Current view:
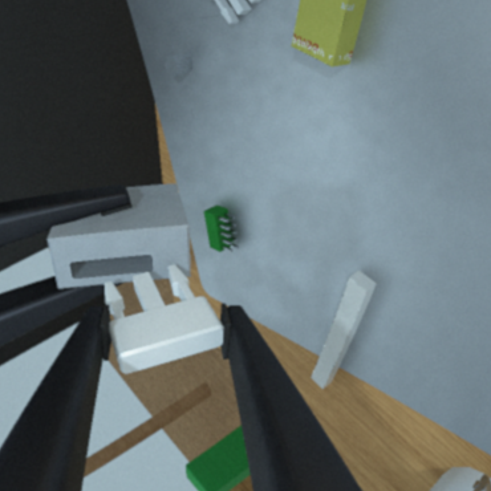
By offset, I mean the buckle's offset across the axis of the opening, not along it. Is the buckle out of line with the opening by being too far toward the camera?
No
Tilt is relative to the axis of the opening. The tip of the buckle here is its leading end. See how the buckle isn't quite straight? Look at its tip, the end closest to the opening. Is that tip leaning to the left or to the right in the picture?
Left
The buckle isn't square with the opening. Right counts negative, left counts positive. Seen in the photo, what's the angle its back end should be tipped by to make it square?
13°
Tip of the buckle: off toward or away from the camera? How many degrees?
Toward, 3°
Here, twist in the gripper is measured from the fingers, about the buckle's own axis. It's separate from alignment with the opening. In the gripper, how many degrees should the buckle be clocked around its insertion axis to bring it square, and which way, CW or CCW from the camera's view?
6° CW
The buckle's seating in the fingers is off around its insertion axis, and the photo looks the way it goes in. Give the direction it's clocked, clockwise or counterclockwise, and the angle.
counterclockwise, 6°
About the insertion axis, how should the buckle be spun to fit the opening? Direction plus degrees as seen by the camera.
CW 3°
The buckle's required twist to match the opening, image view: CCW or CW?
CW
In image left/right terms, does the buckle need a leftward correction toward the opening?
Yes
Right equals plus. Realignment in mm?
-13.4 mm
